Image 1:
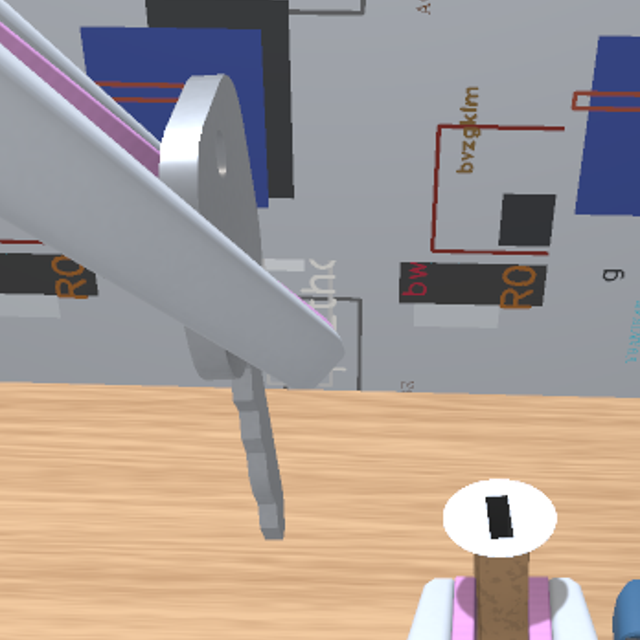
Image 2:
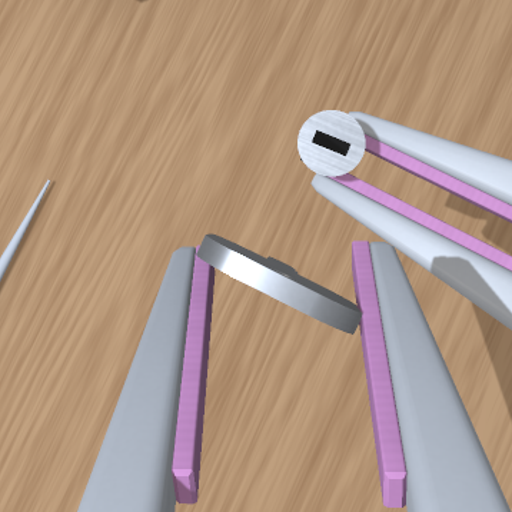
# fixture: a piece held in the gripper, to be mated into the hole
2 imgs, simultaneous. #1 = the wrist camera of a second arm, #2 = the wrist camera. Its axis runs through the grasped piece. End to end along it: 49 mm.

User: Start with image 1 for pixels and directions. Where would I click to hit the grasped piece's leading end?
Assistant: x=275, y=534

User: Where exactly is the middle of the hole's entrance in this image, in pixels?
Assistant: x=499, y=517

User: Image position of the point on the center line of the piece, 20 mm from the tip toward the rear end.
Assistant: x=247, y=387

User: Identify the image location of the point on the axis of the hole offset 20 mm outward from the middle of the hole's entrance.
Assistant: x=496, y=367

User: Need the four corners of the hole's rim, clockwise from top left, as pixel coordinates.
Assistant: x=485, y=496, x=507, y=495, x=514, y=538, x=490, y=539

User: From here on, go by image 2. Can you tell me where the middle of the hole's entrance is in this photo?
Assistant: x=331, y=143

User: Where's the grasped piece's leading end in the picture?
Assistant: x=282, y=268

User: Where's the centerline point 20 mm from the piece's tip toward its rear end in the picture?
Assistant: x=280, y=274

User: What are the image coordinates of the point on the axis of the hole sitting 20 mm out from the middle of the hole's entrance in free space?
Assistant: x=336, y=131

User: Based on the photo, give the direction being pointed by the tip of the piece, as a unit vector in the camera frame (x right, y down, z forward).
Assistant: [0.15, 0.10, 0.98]

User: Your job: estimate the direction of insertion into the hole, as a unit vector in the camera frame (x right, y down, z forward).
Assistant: [0.15, 0.10, 0.98]

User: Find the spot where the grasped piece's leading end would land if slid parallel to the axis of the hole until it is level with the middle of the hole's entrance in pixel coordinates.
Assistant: x=282, y=268

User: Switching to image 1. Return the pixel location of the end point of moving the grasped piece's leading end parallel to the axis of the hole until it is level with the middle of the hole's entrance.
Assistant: x=275, y=535

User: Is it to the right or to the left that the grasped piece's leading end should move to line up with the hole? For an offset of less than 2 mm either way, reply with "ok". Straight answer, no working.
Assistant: right

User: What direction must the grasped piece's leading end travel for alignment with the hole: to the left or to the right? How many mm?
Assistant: 24.3 mm right

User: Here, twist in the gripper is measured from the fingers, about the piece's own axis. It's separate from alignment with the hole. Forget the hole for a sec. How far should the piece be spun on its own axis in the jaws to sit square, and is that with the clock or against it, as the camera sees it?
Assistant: 28 degrees against the clock

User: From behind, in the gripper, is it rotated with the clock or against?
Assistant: with

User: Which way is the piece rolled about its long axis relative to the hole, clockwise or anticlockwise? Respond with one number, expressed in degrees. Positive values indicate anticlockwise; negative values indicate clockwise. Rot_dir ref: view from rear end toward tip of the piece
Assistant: -3

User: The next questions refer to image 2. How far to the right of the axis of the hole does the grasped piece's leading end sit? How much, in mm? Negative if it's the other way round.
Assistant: -9.1

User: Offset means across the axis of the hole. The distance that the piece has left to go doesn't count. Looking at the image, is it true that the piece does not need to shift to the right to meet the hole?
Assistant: No
